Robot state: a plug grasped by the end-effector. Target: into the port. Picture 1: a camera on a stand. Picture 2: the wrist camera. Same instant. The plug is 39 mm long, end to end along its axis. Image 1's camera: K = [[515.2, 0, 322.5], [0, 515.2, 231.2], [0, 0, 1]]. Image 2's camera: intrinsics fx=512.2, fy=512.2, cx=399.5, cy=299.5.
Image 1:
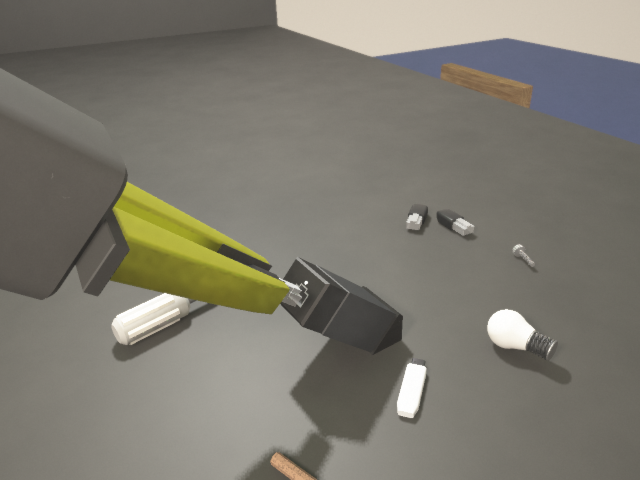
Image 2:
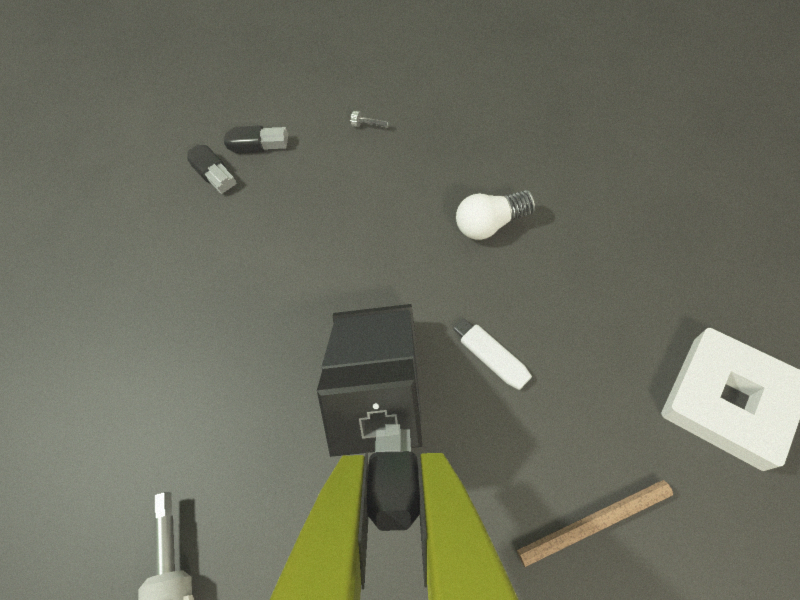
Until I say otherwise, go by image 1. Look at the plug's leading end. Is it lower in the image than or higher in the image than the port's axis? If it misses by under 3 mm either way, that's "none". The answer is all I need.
none

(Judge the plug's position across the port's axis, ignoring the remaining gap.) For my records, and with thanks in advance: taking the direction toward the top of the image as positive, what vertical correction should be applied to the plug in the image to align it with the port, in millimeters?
+1 mm

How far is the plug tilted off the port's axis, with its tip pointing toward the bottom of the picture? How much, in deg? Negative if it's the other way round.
0

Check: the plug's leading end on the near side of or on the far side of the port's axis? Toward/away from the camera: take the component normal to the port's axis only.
Near side

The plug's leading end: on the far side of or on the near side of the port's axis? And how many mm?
5 mm to the near side

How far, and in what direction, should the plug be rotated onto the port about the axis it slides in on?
5 degrees counterclockwise

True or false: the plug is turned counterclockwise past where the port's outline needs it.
False
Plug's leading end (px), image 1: (293, 296)
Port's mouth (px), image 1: (298, 295)
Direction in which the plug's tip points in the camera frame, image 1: [0.64, 0.36, 0.68]
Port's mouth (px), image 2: (379, 426)
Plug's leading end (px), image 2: (393, 437)
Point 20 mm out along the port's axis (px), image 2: (377, 461)
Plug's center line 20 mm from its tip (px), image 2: (393, 475)
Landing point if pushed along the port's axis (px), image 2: (393, 425)
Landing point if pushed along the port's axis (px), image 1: (303, 300)
